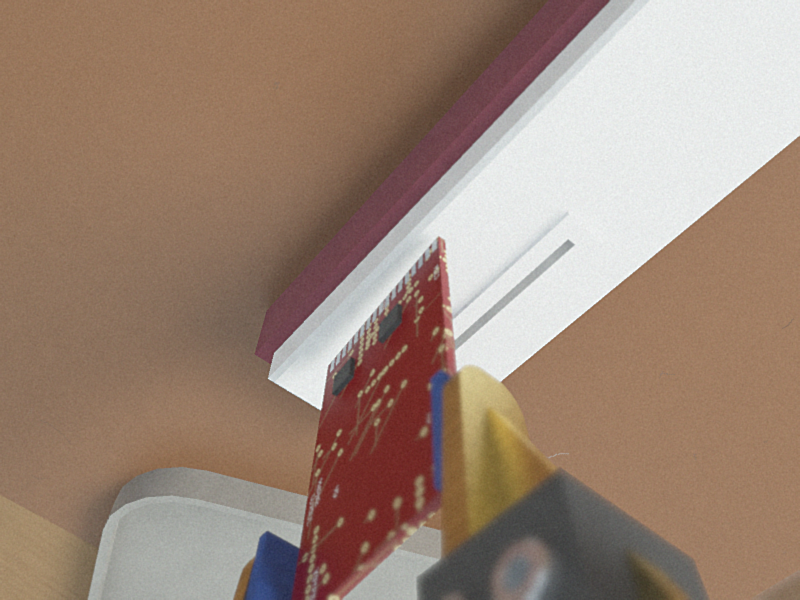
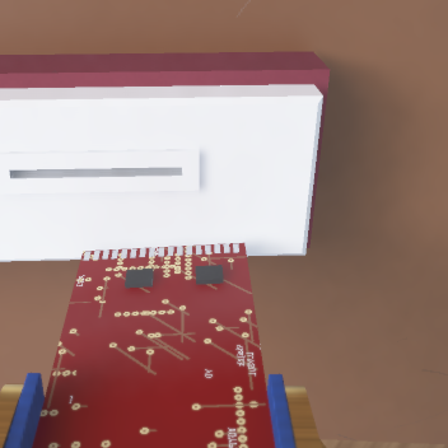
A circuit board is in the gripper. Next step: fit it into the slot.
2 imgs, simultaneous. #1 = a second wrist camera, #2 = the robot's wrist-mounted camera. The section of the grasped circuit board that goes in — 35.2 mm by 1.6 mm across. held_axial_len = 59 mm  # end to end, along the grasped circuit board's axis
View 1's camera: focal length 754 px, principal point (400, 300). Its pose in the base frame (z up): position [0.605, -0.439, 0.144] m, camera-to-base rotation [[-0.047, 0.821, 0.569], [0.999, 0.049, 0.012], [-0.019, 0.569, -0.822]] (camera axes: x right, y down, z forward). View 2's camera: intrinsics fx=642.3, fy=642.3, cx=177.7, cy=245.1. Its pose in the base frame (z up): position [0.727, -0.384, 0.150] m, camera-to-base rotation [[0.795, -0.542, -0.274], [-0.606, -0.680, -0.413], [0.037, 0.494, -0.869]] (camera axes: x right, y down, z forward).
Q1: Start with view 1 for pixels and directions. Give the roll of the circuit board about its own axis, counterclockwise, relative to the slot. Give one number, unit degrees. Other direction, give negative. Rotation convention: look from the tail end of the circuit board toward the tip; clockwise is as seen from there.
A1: +4

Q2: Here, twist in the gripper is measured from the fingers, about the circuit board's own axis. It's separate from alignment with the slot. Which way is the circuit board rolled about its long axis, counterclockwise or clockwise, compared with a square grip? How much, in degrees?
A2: 4° counterclockwise

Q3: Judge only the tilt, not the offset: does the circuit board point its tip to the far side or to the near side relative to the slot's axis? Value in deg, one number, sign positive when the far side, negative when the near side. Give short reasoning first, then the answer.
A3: If it were straight, the circuit board would be seen about 35° from end-on
It's seen about 32° from end-on
Its tail end leans 35 - 32 = 3° to the near side, so its tip points to the far side
Answer: +3

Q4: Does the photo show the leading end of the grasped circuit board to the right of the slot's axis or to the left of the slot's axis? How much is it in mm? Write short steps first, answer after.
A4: Tip at (383, 305), slot at (501, 304)
Gap along the axis ≈ 1.9 mm
Pushed straight in, it lands at (384, 299)
Its miss has a component of 117.2 px left
Scale that way ≈ 5.33 px/mm
Offset = 117.2 / 5.33 = 22.0 mm
Answer: 22.0 mm left

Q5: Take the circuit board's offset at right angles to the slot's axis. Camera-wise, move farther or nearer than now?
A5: Farther

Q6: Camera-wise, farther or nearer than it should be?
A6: Nearer

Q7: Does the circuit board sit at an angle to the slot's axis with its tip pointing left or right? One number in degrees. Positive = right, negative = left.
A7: -1
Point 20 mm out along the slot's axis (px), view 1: (512, 373)
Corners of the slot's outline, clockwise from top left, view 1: (435, 357), (568, 238), (575, 244), (442, 362)
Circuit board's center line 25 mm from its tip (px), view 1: (378, 389)
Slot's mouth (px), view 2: (96, 172)
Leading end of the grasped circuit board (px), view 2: (163, 249)
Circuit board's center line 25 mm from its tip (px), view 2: (159, 320)
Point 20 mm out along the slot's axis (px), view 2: (88, 217)
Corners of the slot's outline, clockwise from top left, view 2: (9, 170), (182, 167), (182, 175), (10, 178)
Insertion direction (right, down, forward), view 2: [-0.04, -0.49, 0.87]
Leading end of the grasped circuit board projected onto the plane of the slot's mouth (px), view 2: (163, 245)

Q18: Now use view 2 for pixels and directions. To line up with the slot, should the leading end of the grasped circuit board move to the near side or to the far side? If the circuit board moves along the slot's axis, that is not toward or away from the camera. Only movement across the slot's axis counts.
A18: Near side

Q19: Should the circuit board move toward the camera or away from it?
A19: toward
